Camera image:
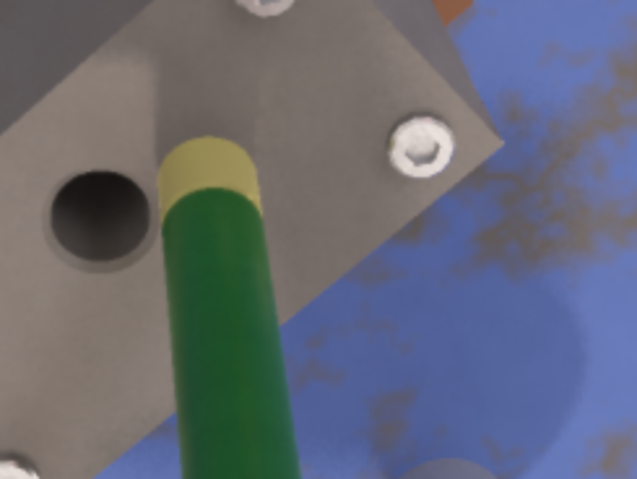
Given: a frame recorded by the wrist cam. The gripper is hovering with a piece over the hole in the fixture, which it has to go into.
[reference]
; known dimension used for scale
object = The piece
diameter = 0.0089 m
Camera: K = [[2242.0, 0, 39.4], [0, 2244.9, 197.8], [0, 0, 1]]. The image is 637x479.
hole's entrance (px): (100, 220)
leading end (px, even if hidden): (206, 173)
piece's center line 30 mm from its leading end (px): (229, 371)
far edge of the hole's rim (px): (107, 265)
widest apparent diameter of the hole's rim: 101 px
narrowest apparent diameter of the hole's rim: 91 px
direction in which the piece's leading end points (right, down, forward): [0.00, -0.53, 0.85]
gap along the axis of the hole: 2.2 mm
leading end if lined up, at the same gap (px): (101, 230)
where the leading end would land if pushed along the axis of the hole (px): (204, 164)
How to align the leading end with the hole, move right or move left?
left
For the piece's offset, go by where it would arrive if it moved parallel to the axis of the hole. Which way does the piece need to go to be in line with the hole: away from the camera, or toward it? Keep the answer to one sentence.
It needs to go away from the camera.
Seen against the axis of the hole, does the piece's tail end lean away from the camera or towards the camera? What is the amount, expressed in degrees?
away, 8 degrees
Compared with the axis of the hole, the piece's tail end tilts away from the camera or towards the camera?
away
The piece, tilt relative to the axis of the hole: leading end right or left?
right
